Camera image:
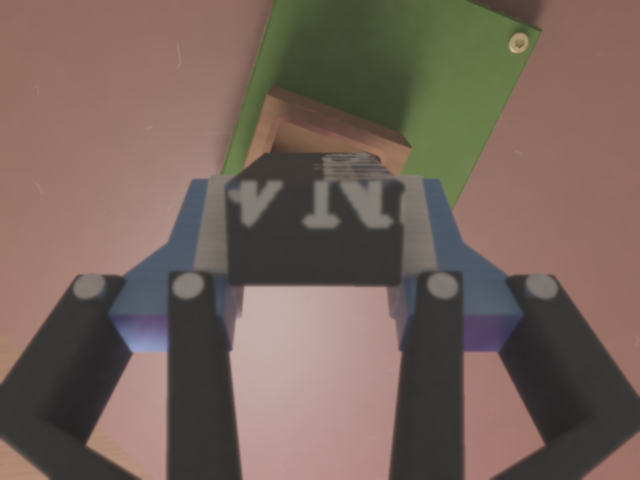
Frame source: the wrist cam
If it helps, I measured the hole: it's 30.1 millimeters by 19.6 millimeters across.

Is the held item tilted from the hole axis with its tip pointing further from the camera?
Yes
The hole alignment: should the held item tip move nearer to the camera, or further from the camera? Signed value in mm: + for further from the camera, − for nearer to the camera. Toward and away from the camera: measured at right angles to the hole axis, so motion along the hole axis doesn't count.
0.3
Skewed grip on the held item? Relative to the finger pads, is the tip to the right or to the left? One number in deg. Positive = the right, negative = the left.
0
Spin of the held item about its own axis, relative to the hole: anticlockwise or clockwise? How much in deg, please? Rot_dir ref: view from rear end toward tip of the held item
Anticlockwise, 20 degrees
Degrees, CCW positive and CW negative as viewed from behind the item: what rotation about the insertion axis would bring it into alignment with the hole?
-20°
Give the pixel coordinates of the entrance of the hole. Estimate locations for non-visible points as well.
[320, 173]
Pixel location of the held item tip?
[316, 184]
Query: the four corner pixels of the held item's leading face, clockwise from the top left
[266, 155], [366, 155], [365, 212], [267, 212]
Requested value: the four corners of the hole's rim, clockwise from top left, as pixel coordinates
[280, 121], [385, 159], [358, 222], [257, 187]
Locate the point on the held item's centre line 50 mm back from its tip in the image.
[315, 228]
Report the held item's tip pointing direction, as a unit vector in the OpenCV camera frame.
[0.01, -0.23, 0.97]
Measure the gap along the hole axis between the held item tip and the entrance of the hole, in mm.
10.4 mm
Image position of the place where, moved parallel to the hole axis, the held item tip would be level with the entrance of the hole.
[316, 173]
